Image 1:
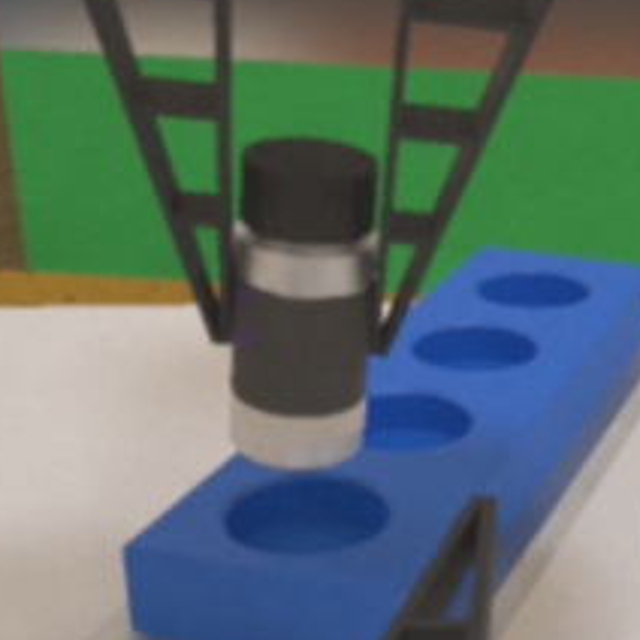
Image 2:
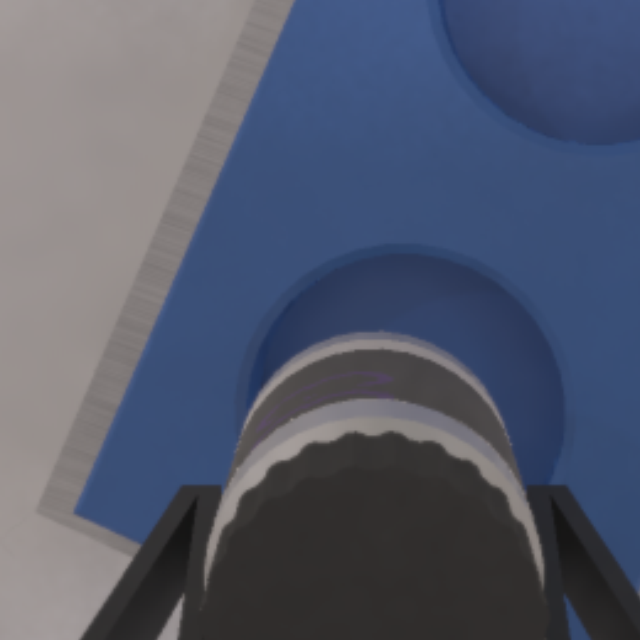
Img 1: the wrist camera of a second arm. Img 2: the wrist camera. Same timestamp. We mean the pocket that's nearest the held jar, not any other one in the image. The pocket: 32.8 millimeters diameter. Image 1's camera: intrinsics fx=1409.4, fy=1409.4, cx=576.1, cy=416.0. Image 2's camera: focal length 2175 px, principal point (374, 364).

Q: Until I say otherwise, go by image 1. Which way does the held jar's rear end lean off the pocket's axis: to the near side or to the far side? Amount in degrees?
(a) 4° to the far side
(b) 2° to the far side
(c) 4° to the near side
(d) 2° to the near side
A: c
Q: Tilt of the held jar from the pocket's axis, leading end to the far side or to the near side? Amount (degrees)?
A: far side, 4°
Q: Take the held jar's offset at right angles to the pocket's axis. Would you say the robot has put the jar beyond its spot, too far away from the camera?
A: No
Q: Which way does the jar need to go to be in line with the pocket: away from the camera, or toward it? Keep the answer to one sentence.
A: It needs to go away from the camera.
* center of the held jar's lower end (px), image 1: (295, 443)
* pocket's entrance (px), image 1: (307, 511)
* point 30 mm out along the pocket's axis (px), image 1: (300, 374)
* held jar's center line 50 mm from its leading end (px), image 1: (308, 200)
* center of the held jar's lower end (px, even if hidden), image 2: (374, 461)
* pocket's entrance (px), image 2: (403, 414)
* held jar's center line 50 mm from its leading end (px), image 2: (374, 605)
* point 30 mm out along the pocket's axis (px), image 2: (374, 460)
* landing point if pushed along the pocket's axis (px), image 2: (389, 436)
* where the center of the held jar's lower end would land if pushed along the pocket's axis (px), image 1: (299, 516)
